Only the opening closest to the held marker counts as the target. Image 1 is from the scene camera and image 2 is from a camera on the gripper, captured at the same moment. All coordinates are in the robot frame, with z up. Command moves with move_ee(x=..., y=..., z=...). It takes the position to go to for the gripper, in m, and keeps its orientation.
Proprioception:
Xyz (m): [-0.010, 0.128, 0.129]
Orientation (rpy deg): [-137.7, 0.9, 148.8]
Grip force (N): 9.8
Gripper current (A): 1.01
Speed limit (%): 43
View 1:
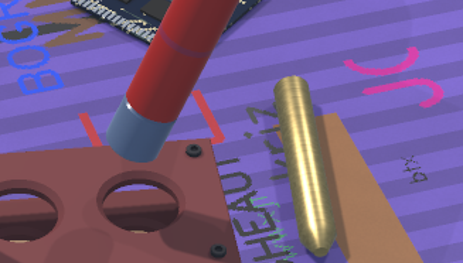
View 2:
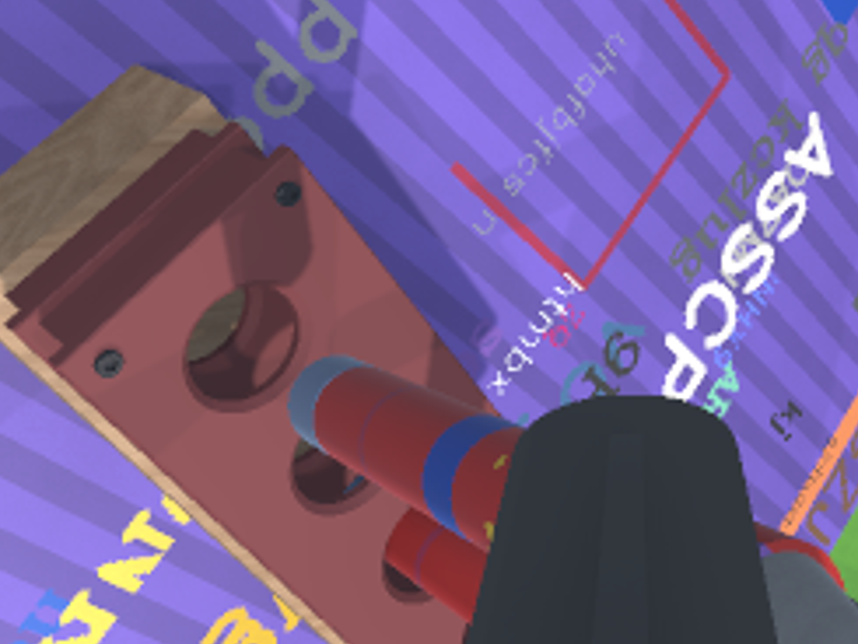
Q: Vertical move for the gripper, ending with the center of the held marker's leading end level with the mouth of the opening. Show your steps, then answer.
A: Now at [-0.010, 0.128, 0.129]
Move by [0.000, 0.000, -0.021]
x: -0.010 + 0.000 = -0.010
y: 0.128 + 0.000 = 0.128
z: 0.129 - 0.021 = 0.108
So: move_ee(x=-0.010, y=0.128, z=0.108)
